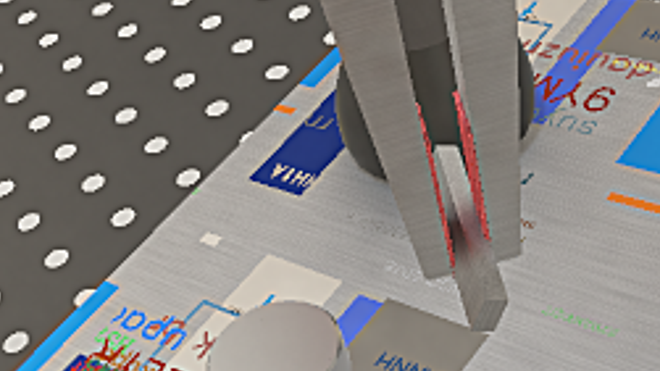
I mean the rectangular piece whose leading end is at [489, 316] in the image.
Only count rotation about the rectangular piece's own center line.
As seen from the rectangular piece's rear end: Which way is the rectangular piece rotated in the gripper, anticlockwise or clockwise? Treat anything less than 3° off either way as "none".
anticlockwise
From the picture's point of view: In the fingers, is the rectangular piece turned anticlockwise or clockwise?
clockwise
